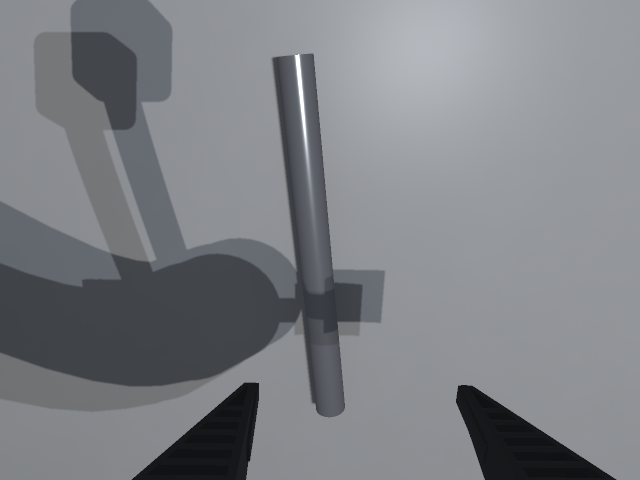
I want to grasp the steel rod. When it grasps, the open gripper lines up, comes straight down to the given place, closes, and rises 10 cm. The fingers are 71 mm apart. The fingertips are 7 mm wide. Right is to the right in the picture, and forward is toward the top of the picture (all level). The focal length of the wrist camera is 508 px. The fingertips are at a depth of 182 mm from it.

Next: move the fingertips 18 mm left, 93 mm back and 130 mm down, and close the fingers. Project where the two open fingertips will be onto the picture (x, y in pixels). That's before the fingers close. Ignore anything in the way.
[255, 388] and [363, 389]

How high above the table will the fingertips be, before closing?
6 mm

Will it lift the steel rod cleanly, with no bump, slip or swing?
No

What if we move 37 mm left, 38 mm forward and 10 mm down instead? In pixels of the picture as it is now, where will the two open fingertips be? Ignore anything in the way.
[150, 283] and [354, 287]

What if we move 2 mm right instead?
[265, 390] and [462, 393]

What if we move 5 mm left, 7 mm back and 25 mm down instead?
[253, 368] and [426, 370]

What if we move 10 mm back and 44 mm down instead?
[268, 348] and [427, 350]
